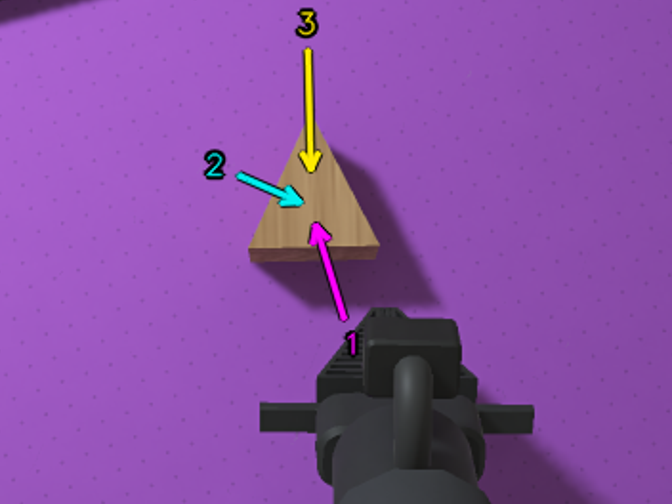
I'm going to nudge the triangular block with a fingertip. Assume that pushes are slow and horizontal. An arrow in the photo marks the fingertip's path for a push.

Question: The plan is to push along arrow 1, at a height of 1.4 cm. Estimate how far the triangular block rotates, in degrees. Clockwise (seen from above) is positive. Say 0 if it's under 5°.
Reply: 0
